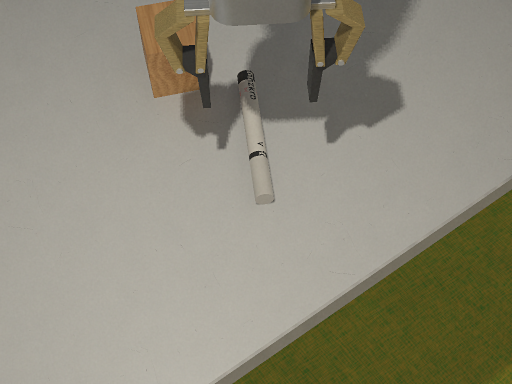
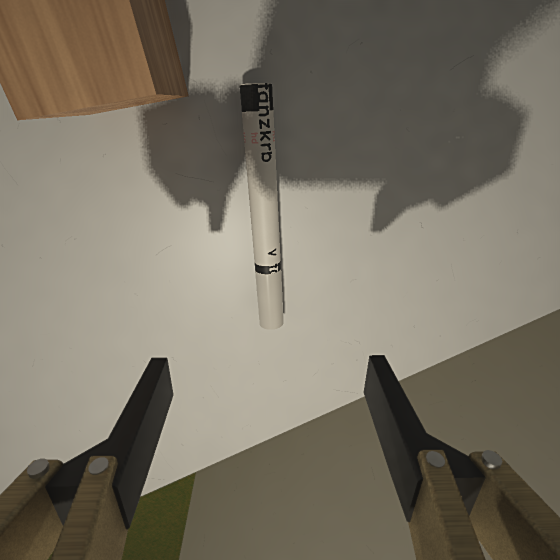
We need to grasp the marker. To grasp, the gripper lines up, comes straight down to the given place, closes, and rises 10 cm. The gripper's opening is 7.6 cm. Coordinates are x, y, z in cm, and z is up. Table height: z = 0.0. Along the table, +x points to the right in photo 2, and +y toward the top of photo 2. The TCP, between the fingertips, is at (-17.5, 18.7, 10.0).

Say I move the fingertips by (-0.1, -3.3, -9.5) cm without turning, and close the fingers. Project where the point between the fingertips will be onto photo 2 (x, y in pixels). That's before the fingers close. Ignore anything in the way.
(267, 315)

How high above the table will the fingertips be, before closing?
0.5 cm

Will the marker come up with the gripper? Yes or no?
Yes

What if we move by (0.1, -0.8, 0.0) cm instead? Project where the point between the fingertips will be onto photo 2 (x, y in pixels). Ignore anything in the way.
(272, 391)
